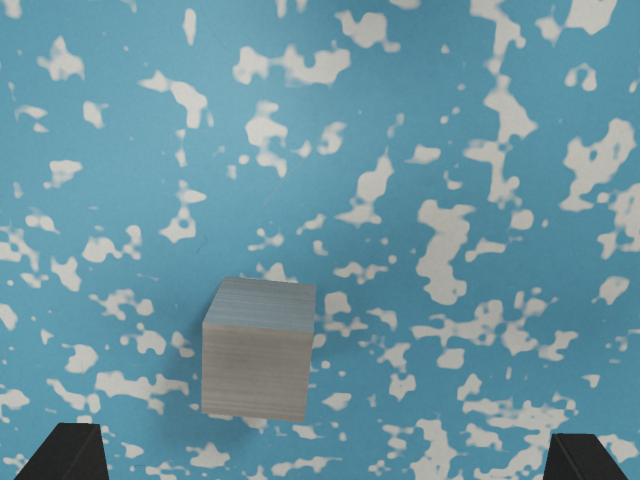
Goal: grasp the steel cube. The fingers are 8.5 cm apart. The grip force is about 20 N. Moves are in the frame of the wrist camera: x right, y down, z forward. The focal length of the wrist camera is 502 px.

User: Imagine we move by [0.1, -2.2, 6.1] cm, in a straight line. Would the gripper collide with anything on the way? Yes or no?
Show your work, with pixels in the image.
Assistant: Path of the gripper's tip: [323, 469] to [326, 310]
Height above the table: 6.0 cm to -0.5 cm
After 6.0 cm, a finger hits the table at [470, 291].
Answer: Yes
